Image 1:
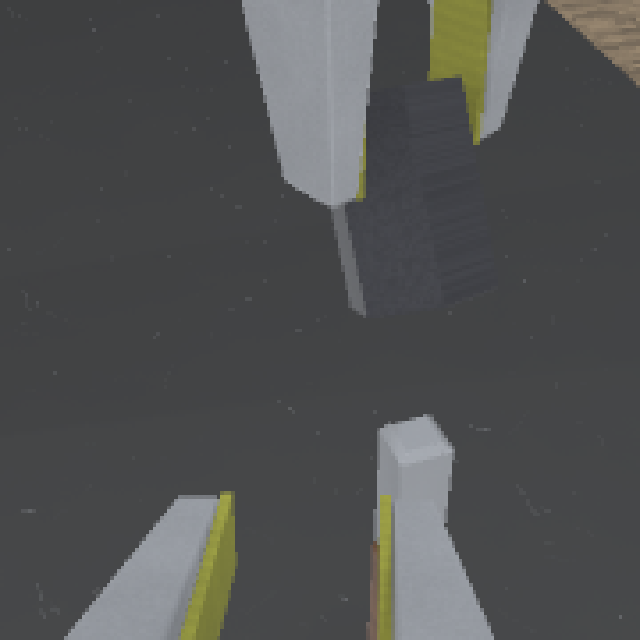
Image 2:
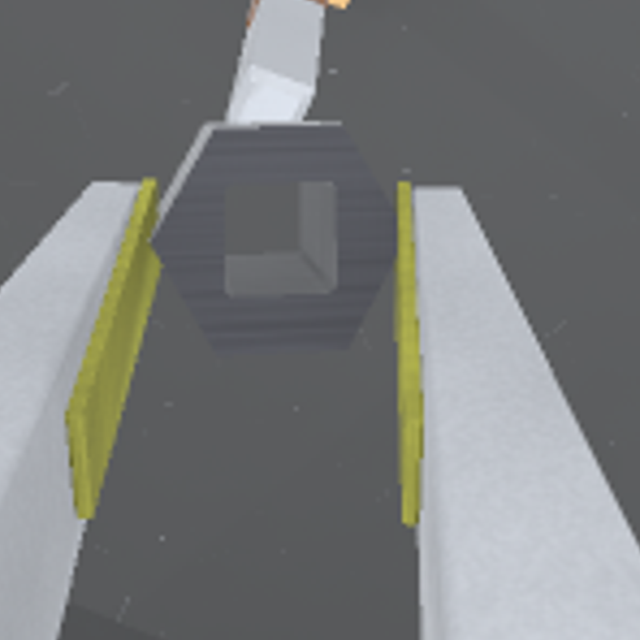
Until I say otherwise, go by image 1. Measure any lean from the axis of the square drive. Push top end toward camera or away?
toward

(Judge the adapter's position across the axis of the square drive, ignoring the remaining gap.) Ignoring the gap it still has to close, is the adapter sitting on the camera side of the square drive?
No

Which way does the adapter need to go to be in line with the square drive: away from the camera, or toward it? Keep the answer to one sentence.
It needs to go toward the camera.

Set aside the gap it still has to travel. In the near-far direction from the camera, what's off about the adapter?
It's too far from the camera.

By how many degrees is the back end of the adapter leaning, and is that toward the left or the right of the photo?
14.9°, toward the left.

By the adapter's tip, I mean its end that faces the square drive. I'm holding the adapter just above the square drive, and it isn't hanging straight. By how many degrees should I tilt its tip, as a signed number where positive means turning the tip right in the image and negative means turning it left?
-14.9°

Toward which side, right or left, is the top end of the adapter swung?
left
